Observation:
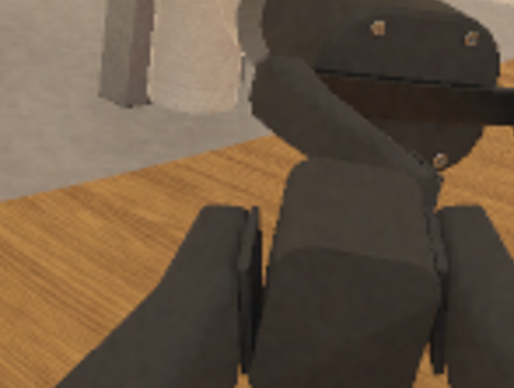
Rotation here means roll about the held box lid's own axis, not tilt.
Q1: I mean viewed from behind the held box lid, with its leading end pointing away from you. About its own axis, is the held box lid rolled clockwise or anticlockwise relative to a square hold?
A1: clockwise

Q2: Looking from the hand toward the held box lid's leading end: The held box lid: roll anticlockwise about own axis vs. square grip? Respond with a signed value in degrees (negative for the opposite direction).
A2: -12.3

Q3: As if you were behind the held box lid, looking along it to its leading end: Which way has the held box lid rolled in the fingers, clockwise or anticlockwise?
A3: clockwise
